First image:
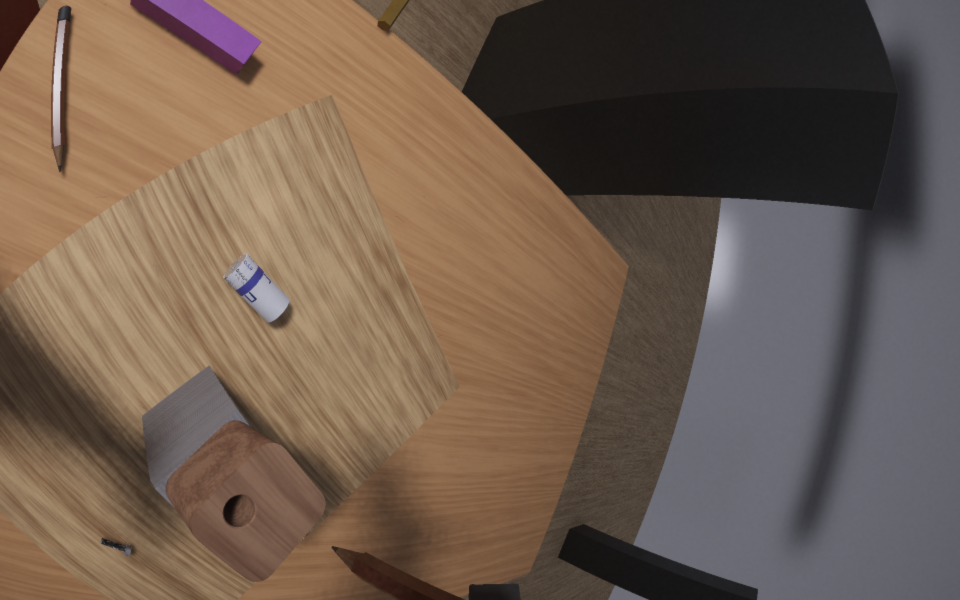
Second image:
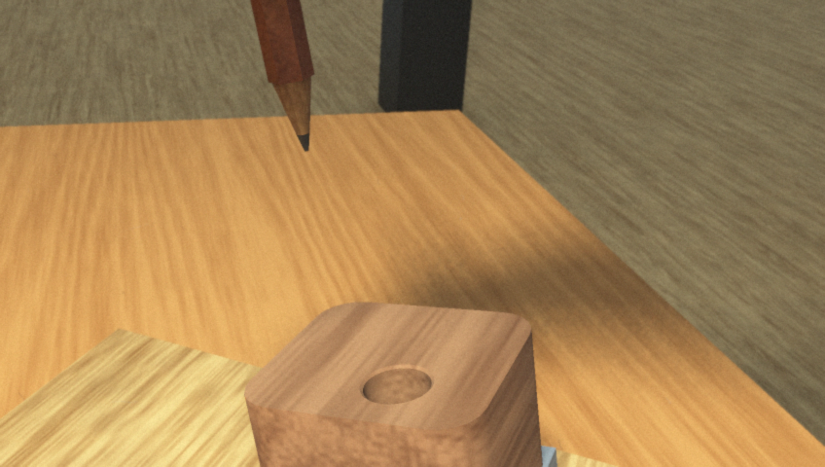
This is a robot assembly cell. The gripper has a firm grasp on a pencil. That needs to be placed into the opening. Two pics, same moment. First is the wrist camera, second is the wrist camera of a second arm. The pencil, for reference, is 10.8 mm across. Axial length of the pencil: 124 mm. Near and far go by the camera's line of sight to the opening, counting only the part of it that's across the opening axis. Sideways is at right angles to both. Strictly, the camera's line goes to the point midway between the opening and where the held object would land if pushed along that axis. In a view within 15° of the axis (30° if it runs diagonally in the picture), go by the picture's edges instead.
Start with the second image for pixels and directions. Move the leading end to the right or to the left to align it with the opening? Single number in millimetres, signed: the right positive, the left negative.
12.9
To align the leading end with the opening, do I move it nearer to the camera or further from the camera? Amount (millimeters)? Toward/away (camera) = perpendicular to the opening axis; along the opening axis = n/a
6.1 mm nearer
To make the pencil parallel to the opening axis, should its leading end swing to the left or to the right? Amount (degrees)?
2° left
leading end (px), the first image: [332, 547]
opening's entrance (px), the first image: [240, 511]
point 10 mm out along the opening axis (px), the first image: [248, 520]
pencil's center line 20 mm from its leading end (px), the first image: [366, 567]
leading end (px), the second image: [306, 150]
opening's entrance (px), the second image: [396, 383]
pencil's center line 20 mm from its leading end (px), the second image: [289, 68]
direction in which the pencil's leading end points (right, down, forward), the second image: [0.16, 0.91, 0.38]
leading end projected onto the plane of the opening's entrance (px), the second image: [346, 380]
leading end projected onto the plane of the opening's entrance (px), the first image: [256, 491]
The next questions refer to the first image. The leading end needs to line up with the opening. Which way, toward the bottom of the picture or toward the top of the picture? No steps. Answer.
down
